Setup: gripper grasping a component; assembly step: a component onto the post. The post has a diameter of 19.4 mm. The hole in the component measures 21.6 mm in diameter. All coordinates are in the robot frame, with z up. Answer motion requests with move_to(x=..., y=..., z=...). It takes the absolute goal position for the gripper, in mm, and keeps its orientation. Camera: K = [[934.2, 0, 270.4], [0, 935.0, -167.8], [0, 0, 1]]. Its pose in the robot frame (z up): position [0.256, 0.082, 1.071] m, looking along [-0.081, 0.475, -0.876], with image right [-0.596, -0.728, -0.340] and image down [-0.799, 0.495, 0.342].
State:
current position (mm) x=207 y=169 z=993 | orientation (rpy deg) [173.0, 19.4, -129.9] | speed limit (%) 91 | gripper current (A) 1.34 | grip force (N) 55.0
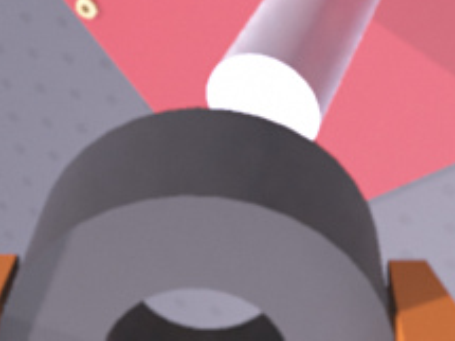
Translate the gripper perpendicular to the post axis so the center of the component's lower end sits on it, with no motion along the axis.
move_to(x=208, y=175, z=993)
